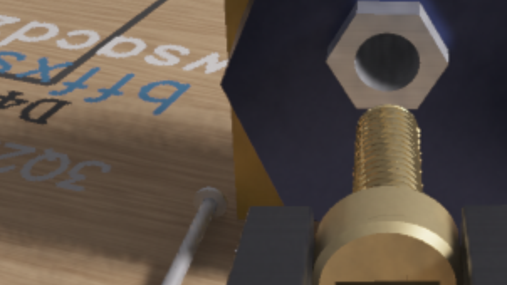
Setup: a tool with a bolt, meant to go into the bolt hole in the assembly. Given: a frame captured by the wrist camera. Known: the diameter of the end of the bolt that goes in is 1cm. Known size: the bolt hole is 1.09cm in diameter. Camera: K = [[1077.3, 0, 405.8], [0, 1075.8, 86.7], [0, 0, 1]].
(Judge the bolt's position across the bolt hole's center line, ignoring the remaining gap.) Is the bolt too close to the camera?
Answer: No.
